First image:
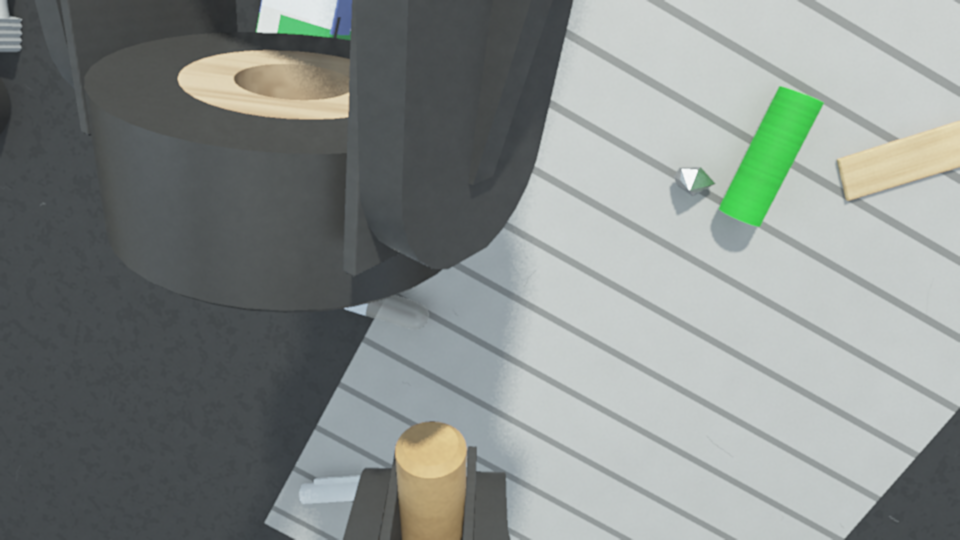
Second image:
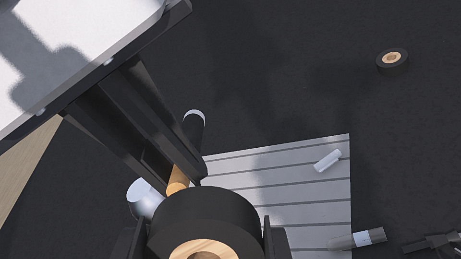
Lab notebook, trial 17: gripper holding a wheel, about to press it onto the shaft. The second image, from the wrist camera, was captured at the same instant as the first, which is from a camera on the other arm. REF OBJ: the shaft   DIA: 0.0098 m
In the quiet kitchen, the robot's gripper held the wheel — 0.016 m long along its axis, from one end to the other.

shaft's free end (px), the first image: (430, 443)
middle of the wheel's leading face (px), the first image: (295, 220)
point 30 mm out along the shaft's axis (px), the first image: (425, 270)
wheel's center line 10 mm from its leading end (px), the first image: (295, 138)
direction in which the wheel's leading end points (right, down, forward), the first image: [-0.12, 0.86, 0.50]
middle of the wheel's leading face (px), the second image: (206, 227)
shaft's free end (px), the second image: (176, 193)
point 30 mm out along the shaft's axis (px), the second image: (166, 234)
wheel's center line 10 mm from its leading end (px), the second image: (205, 249)
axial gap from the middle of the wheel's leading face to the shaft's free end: 33.3 mm
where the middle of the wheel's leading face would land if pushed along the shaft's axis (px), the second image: (209, 183)
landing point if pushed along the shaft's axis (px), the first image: (326, 415)
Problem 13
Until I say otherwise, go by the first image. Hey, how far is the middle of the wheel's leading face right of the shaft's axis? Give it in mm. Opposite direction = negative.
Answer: -14.0
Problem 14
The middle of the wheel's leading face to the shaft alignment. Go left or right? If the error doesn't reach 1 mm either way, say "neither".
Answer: right
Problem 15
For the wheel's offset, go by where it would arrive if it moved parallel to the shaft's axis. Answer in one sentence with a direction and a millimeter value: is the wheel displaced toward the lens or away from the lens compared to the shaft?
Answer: It is displaced 7.4 mm away from the lens.
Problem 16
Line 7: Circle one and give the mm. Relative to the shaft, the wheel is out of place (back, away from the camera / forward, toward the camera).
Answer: Back, away from the camera, 7.4 mm
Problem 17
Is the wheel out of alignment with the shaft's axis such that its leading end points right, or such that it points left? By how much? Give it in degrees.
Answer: 6.9 degrees left
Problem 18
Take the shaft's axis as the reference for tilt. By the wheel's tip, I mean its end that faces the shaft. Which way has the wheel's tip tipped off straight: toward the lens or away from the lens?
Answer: Toward the lens, by 5.9°.
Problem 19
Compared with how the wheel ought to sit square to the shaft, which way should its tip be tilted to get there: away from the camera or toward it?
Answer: Away from the camera
